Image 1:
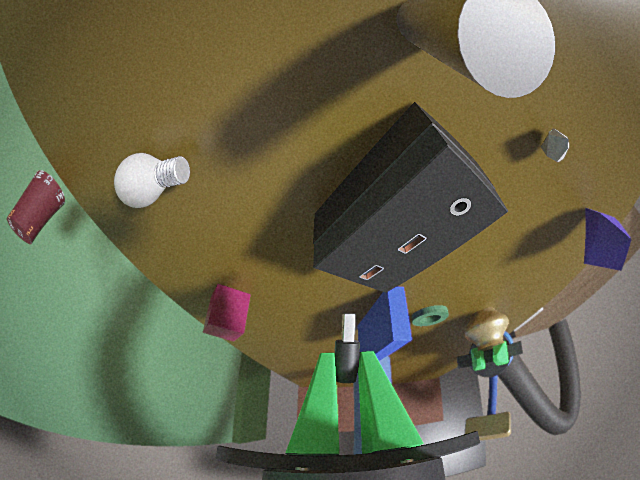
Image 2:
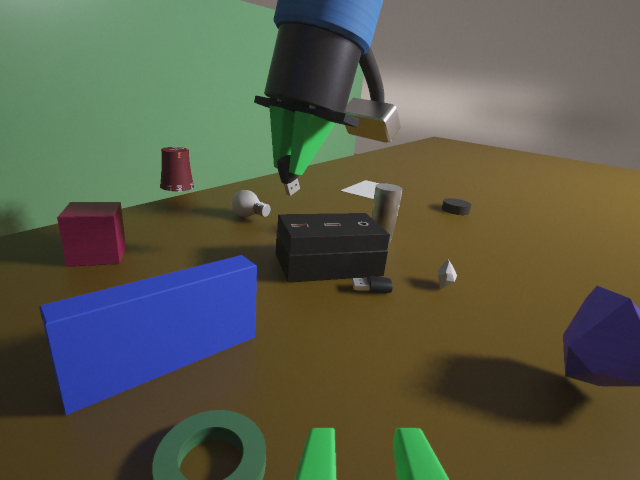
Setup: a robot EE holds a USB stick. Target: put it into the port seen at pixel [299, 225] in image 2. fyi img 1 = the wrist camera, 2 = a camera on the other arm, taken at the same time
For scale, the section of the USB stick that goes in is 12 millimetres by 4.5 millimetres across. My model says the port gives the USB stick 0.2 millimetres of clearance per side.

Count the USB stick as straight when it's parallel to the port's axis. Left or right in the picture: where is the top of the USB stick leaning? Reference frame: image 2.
Left

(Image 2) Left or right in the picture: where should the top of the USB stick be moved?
Right

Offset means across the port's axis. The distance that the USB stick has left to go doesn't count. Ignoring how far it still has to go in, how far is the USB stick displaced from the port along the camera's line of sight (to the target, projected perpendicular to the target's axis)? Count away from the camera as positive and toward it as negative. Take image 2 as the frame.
+12 mm

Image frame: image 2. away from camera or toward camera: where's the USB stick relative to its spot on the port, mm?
away from camera, 12 mm

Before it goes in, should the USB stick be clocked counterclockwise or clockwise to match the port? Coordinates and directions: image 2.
clockwise

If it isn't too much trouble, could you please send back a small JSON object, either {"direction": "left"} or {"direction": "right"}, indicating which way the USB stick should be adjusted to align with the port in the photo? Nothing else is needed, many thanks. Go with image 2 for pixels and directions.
{"direction": "right"}

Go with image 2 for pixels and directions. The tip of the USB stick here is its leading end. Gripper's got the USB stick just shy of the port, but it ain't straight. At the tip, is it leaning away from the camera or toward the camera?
Away

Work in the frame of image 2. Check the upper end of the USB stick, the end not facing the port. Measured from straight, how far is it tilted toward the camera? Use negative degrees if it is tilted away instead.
14.8°

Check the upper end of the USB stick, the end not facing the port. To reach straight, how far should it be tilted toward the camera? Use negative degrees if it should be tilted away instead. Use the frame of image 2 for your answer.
-14.8°
